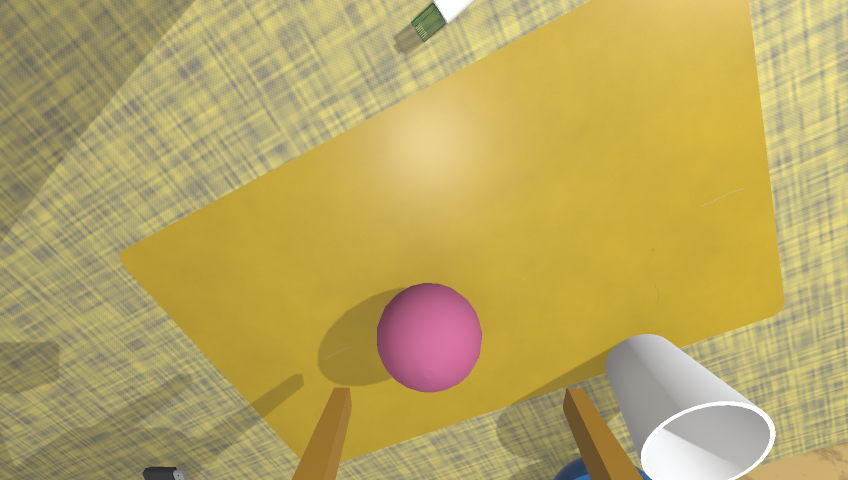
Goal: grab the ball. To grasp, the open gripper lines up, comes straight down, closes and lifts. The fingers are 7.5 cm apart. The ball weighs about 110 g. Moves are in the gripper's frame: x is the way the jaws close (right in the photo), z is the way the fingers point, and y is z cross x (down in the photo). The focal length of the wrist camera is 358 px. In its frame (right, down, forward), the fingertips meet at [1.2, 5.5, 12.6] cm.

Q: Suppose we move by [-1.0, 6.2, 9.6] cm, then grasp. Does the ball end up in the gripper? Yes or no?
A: Yes

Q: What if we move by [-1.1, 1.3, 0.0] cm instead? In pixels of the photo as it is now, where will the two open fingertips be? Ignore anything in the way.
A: [322, 422] and [527, 423]

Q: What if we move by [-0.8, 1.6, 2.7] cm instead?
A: [347, 374] and [517, 374]

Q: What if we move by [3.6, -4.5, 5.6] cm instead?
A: [446, 222] and [616, 222]

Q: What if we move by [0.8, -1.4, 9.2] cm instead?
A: [395, 250] and [526, 250]

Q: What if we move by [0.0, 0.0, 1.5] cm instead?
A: [358, 365] and [550, 366]

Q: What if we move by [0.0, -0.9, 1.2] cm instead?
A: [355, 352] and [556, 352]
